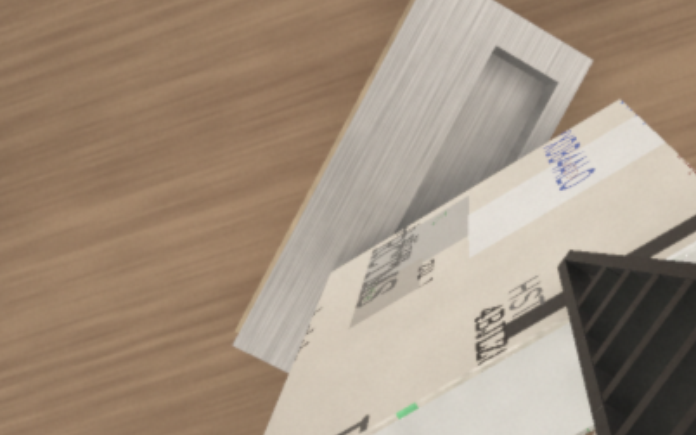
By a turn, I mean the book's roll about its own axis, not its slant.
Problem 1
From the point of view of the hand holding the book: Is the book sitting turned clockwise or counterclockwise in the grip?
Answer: clockwise
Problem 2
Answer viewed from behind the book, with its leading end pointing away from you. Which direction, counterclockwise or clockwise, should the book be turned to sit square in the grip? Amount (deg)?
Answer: 26° counterclockwise
